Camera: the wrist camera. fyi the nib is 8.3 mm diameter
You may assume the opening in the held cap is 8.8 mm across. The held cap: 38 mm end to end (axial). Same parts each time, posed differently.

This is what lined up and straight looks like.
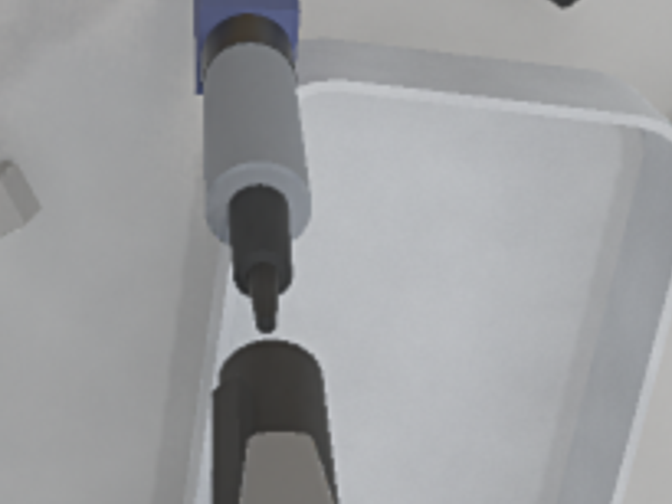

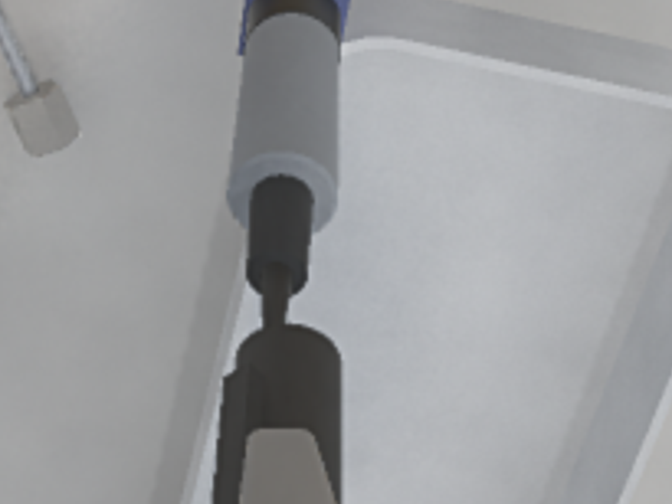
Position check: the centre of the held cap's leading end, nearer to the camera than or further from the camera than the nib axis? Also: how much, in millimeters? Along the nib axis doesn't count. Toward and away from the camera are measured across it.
nearer, 1 mm
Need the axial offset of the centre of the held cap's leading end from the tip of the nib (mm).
6 mm

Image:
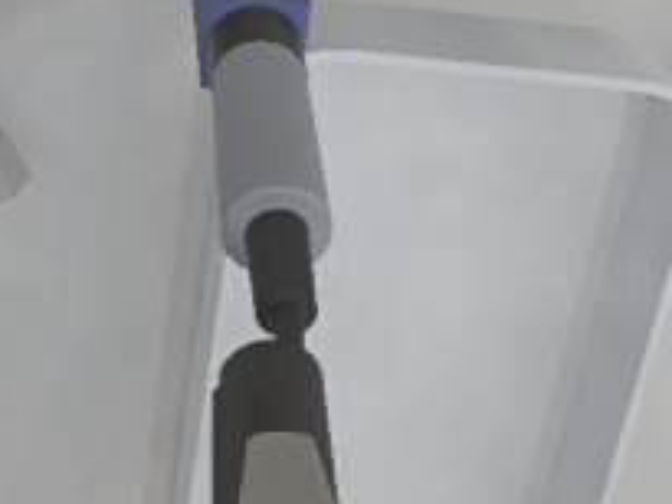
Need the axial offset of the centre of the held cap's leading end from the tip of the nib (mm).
1 mm

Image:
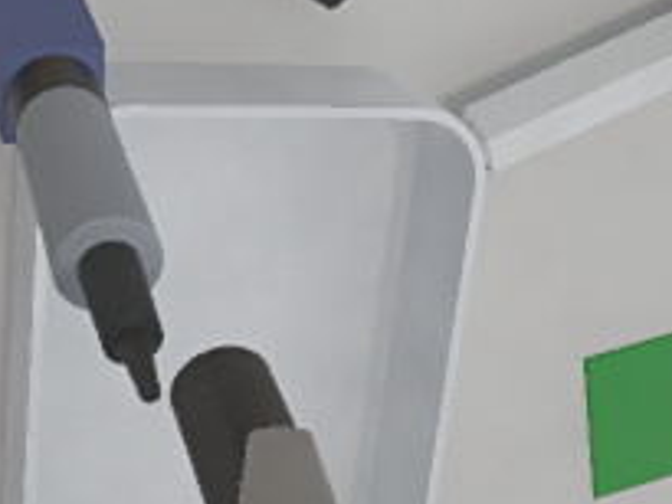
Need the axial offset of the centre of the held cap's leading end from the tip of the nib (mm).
1 mm

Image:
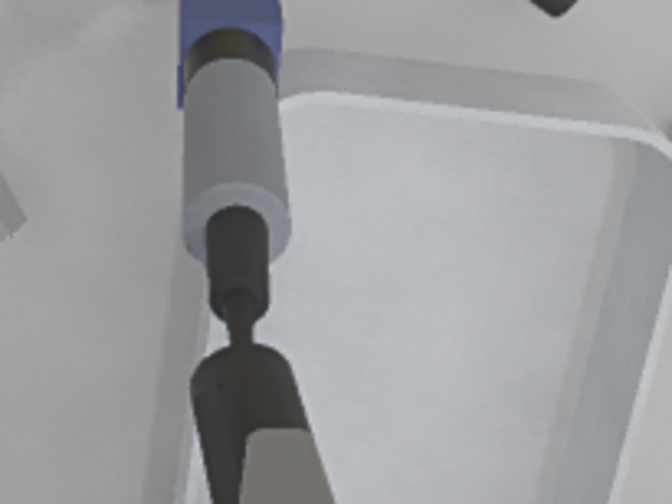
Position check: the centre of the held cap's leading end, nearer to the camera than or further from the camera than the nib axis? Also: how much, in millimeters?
0 mm
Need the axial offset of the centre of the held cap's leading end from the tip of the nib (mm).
5 mm

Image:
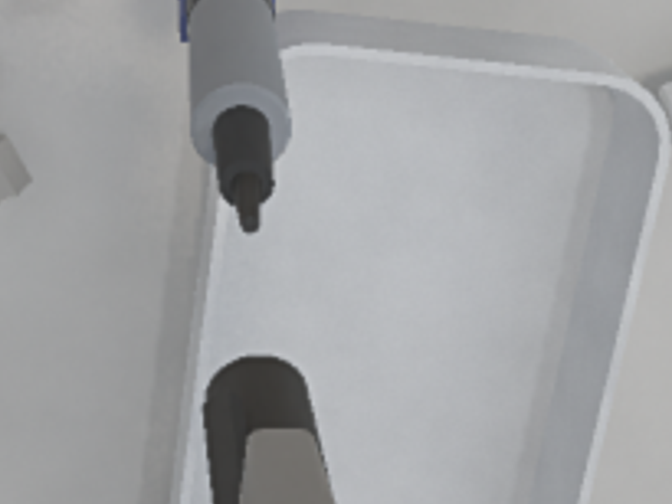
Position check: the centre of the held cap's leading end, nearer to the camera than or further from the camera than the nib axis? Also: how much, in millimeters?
further, 8 mm
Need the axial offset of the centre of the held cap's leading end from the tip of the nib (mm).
24 mm
